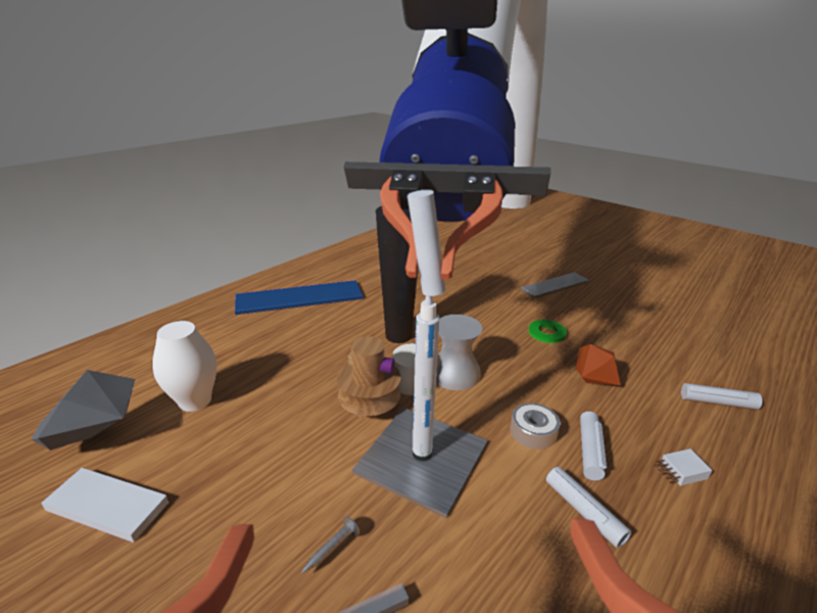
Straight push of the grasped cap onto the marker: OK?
No. Tilt the grasped cap's back end 10° right and 3° towards the camera, pivoting on its bottom. Shift the grasped cap 2.7 mm left and 3.0 mm away from the camera. Then slide it straight on.
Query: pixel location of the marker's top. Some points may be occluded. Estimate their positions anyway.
[429, 294]
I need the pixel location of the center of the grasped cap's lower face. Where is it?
[434, 291]
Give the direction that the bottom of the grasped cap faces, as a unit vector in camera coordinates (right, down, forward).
[0.15, 0.88, 0.44]
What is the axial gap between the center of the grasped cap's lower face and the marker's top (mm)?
4.0
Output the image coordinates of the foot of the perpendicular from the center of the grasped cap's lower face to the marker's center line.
[429, 288]
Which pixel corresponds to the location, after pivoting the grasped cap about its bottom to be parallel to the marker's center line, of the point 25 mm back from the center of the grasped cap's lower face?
[436, 247]
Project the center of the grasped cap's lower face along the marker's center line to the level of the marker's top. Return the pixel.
[433, 297]
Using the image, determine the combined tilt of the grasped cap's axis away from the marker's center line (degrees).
10
